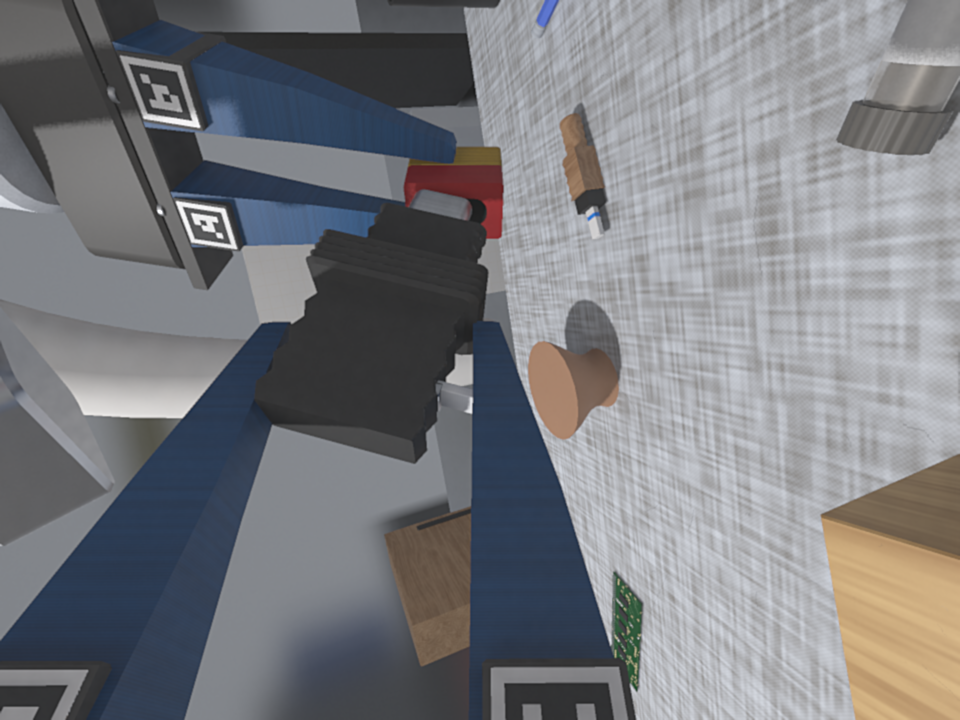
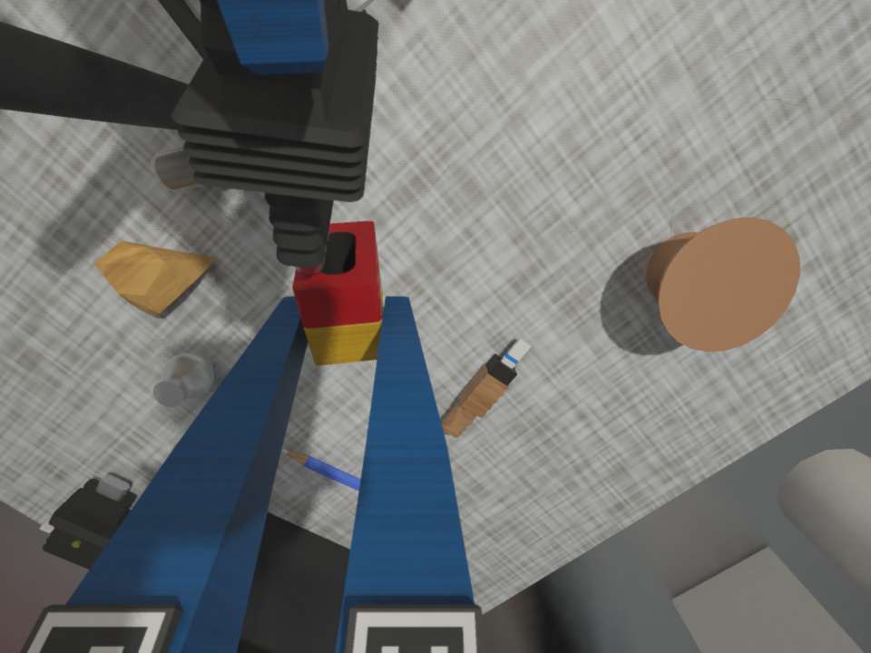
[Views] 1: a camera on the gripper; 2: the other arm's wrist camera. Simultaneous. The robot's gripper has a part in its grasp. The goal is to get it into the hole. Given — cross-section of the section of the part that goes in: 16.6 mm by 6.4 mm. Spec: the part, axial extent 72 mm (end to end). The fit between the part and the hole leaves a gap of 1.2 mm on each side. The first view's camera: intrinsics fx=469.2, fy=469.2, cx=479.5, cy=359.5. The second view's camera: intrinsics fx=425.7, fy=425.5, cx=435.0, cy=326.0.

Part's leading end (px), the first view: [443, 202]
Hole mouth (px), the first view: [454, 212]
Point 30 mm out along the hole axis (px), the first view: [450, 275]
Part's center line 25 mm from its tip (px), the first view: [415, 265]
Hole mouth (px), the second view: [337, 251]
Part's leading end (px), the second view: [312, 247]
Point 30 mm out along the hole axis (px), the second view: [311, 116]
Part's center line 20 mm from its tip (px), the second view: [305, 172]
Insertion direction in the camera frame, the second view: [0.01, 0.74, 0.67]
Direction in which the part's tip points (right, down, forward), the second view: [-0.17, 0.55, 0.82]
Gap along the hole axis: 3.3 mm
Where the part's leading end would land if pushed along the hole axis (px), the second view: [315, 259]
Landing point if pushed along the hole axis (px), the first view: [444, 196]
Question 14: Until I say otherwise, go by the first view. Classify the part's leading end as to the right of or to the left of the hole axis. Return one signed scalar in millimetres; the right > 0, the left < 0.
-3.3
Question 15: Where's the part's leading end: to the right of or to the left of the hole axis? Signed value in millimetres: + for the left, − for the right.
3.3
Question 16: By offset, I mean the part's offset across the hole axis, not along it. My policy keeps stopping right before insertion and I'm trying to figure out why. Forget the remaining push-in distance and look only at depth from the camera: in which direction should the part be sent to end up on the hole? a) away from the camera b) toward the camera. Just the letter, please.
a
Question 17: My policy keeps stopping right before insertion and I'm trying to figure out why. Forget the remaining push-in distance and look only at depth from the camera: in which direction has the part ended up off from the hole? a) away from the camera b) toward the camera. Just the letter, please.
b
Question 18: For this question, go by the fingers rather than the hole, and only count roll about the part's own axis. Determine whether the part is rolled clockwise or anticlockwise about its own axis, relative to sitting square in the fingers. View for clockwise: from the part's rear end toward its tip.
Clockwise
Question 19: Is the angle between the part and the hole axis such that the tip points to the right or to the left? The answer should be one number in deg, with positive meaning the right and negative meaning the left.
13
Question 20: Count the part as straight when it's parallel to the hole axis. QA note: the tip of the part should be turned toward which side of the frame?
Left
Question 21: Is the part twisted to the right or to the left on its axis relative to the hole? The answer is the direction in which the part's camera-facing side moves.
Right
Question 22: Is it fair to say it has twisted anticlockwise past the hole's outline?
No
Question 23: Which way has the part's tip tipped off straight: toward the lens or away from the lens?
Toward the lens, by 10°.
